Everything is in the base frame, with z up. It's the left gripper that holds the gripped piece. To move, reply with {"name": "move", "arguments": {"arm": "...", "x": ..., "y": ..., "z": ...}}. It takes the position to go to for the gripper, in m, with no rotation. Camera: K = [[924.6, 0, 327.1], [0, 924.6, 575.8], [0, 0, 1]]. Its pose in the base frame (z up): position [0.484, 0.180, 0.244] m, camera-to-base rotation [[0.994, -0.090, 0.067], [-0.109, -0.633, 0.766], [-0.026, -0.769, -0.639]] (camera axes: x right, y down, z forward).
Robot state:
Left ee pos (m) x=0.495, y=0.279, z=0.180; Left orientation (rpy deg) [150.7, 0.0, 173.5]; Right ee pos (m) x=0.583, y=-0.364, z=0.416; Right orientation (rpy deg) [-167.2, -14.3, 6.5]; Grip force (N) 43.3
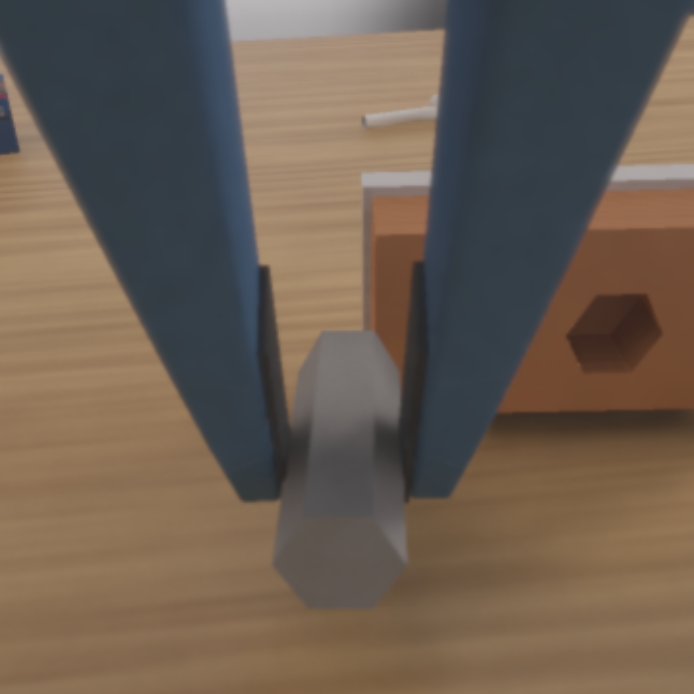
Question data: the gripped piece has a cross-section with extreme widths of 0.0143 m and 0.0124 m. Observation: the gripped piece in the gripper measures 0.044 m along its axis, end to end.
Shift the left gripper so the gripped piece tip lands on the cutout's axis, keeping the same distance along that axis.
{"name": "move", "arguments": {"arm": "left", "x": 0.535, "y": 0.274, "z": 0.179}}

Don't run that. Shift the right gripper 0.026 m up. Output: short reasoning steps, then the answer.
Now at x=0.583, y=-0.364, z=0.416
Move by x=0.000, y=0.000, z=0.026
x: 0.583 + 0.000 = 0.583
y: -0.364 + 0.000 = -0.364
z: 0.416 + 0.026 = 0.442
Answer: {"name": "move", "arguments": {"arm": "right", "x": 0.583, "y": -0.364, "z": 0.442}}
